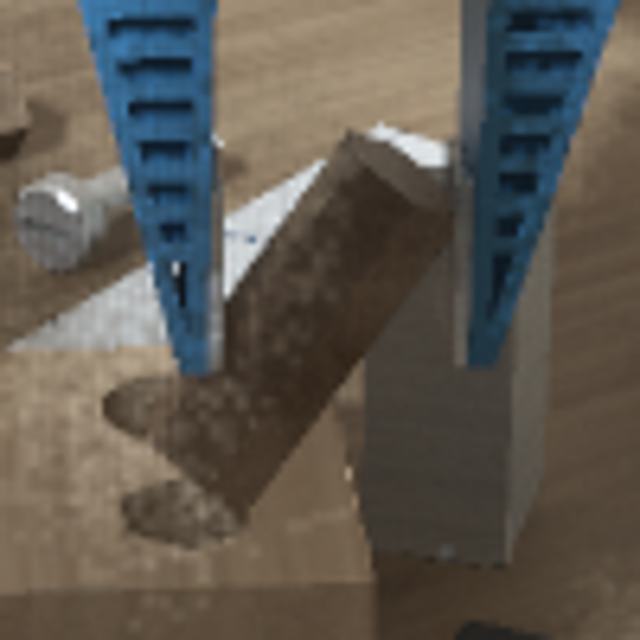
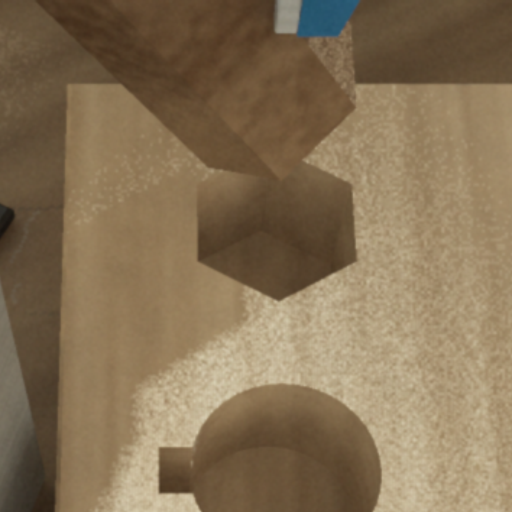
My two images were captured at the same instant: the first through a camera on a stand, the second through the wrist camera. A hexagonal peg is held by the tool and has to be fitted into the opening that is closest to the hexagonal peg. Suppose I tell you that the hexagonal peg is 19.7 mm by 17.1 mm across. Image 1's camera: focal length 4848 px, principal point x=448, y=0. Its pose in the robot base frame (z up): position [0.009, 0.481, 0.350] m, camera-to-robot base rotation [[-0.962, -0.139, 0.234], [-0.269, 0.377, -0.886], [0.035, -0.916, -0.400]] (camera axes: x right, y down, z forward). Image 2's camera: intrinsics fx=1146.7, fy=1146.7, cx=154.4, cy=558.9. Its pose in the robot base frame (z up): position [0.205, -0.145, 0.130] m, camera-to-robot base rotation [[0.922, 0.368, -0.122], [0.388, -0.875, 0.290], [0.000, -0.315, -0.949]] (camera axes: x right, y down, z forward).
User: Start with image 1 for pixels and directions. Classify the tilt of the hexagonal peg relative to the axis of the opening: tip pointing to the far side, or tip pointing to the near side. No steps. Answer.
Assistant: near side

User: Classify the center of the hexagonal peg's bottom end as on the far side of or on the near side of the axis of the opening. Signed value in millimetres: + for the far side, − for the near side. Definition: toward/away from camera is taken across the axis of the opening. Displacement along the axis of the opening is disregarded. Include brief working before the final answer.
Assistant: Image 1: tip at x=198, y=458, opening at x=187, y=512
Image 2: tip at x=277, y=97, opening at x=275, y=222
Let g be the gap along the axis, d the offset away from image 1's camera, and s the offset to the right in image 1
s ≈ 1.4 mm
In image 1 it looks 7.2 mm out along the axis: 0.87 g + 0.5 d = 7.2
In image 2 it looks 12.2 mm out along the axis: 0.58 g - 0.81 d - 0.07 s = 12.2
Solving: g = 12.0 mm, d = -6.6 mm
Answer: -6.6

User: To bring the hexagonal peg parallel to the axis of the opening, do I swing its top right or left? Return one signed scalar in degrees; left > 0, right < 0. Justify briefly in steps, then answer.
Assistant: Tip at x=198, y=458
30 mm back along its center line: x=325, y=285
If it were straight, that would be at x=201, y=258
The difference has a component of 124.4 px right
At about 7.56 px/mm, that's 124.4 / 7.56 = 16.5 mm
Its top leans asin(16.5 / 30) = 33° that way, so its tip points left
Answer: 33

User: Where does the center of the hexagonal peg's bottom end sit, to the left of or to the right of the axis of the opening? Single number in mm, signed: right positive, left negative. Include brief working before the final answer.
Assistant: Tip at x=198, y=458, opening at x=187, y=512
Gap along the axis ≈ 12.1 mm
Pushed straight in, it lands at x=197, y=536
Its miss has a component of 10.2 px right
Scale that way ≈ 7.37 px/mm
Offset = 10.2 / 7.37 = 1.4 mm
Answer: 1.4

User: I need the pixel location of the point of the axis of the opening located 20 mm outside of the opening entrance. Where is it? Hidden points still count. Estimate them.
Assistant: x=189, y=382

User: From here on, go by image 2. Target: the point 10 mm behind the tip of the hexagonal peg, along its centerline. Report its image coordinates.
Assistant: x=228, y=41

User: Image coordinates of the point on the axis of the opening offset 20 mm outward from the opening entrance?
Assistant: x=296, y=97

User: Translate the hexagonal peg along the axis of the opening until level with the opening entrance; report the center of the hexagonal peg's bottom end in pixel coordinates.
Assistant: x=266, y=171

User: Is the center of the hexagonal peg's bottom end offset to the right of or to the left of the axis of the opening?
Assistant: left

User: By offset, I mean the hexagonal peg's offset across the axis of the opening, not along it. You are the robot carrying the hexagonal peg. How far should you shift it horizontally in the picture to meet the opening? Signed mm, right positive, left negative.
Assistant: +1.9 mm
